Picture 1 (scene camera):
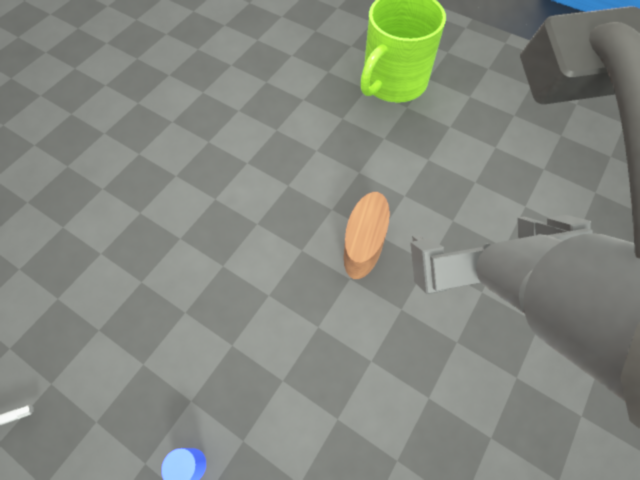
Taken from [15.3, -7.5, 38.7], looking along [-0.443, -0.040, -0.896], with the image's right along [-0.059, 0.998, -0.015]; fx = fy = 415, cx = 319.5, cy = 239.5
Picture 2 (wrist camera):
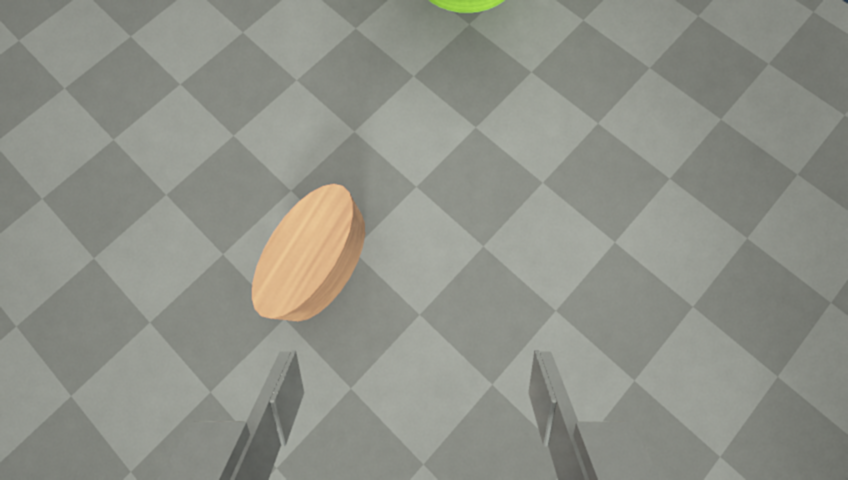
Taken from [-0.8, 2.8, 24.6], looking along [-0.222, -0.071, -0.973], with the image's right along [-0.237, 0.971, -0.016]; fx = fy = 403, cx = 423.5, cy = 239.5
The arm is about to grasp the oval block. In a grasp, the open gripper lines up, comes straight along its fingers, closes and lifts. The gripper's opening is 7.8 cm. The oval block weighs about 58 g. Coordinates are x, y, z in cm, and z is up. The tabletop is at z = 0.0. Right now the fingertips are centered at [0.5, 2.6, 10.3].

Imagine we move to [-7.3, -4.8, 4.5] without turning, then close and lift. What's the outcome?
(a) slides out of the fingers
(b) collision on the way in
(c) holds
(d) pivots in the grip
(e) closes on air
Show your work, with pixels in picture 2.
Open fingertips: [248, 179] and [394, 178]
Their height above the table: 4.5 cm
Way in: clear.
The fingers overlap it by 0.5 cm from their tips.
They meet a corner or a slope.
That's too steep for friction to hold.
Answer: a

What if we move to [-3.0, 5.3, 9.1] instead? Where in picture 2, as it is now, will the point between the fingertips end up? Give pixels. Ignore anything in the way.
[507, 292]

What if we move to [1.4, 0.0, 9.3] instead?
[339, 376]

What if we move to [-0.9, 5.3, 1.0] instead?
[473, 343]

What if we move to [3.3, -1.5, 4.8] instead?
[320, 400]

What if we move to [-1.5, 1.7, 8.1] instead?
[407, 310]

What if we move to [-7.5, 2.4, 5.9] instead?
[454, 196]

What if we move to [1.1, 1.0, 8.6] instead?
[373, 373]
